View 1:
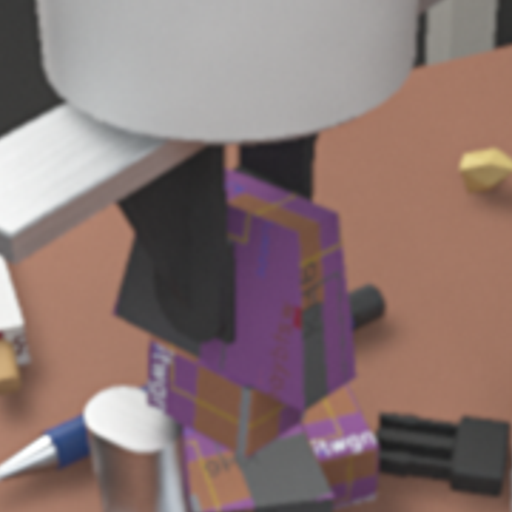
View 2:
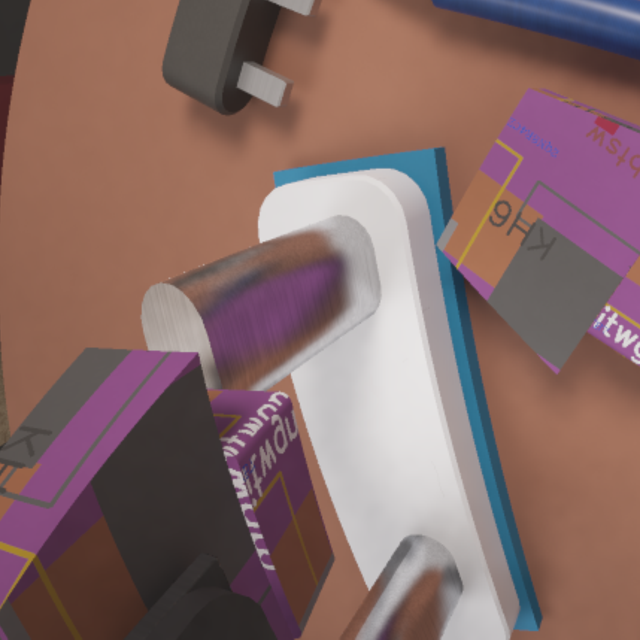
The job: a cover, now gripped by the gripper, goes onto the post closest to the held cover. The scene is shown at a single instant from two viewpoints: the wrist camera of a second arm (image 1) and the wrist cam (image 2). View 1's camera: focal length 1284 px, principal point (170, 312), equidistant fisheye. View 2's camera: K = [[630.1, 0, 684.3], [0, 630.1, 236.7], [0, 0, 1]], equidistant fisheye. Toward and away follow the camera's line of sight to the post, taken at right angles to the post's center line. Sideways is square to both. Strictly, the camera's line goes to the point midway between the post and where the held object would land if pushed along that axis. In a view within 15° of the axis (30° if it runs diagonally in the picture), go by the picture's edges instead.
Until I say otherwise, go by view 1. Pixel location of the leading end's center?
(225, 411)
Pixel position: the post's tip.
(134, 418)
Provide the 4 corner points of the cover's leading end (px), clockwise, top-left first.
(143, 404), (206, 367), (307, 419), (245, 460)
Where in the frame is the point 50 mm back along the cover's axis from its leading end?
(242, 197)
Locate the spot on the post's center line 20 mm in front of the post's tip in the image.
(125, 349)
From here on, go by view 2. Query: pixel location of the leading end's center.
(250, 479)
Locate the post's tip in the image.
(180, 359)
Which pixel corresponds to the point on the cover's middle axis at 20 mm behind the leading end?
(188, 562)
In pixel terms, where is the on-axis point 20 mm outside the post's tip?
(84, 417)
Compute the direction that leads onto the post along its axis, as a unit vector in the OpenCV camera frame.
[0.03, -0.21, 0.98]
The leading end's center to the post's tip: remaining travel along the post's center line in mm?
3 mm
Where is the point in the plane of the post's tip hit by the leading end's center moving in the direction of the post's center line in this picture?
(261, 469)
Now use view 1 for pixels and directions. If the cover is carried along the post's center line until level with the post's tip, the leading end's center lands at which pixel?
(225, 421)
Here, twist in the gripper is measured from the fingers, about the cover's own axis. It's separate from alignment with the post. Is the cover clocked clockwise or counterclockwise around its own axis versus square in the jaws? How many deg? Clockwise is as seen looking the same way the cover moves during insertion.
0°
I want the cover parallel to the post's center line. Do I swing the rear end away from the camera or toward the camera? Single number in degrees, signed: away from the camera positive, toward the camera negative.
-9
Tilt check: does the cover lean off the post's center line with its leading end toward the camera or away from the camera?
toward
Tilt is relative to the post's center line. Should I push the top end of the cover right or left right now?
Left
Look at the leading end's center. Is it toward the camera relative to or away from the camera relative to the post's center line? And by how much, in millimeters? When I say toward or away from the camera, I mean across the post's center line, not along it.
toward, 3 mm
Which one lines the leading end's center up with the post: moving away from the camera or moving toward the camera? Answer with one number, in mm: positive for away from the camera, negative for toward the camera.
+3
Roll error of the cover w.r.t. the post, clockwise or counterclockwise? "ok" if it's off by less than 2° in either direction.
clockwise
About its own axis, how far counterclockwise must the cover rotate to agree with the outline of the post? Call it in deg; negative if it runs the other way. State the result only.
+5
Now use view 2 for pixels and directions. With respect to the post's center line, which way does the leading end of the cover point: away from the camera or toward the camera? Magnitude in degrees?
away, 11°
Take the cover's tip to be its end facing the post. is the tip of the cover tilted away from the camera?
yes
